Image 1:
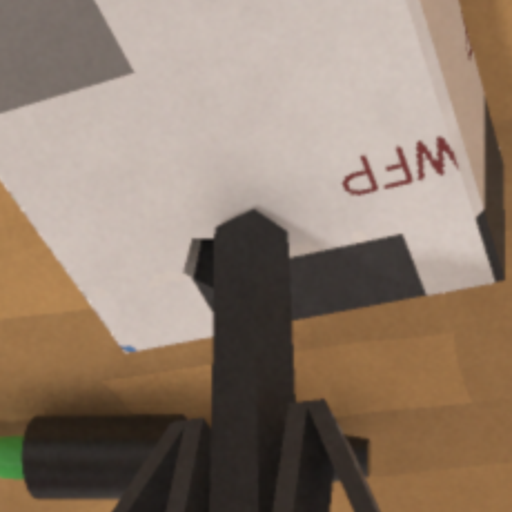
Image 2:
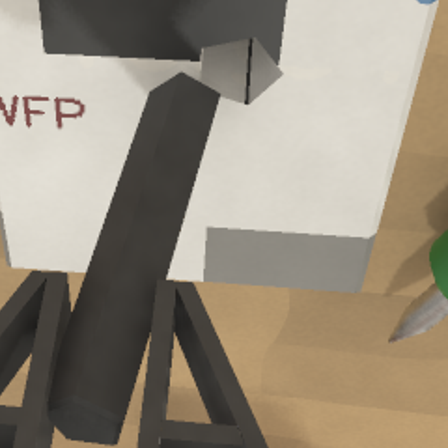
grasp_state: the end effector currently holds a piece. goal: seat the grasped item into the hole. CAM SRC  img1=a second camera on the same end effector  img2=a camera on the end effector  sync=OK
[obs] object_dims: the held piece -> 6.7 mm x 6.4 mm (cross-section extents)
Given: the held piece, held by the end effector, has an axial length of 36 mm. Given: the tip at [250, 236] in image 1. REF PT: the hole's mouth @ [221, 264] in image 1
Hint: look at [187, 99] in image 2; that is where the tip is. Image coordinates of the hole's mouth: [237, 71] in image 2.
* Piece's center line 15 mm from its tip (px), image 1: [251, 356]
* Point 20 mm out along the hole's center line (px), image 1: [189, 432]
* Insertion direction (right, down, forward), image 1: [0.13, -0.82, 0.56]
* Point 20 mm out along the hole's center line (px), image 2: [224, 243]
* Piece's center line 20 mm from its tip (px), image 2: [134, 263]
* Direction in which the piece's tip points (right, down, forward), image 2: [0.26, -0.80, 0.55]
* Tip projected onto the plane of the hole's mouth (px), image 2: [187, 94]
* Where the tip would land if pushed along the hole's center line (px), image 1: [251, 231]
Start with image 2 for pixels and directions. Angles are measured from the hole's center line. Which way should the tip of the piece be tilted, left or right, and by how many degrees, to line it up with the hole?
Left, 8 degrees
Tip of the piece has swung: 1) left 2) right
2
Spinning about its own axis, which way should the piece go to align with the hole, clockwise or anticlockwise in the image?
It should go clockwise.
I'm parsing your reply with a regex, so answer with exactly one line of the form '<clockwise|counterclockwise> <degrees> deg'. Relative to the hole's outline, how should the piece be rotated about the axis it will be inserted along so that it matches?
clockwise 27 deg
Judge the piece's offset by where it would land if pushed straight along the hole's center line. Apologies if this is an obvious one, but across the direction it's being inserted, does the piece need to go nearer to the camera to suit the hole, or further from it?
nearer
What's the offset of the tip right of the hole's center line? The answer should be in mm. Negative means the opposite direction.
-4.3
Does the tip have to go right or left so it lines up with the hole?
Right
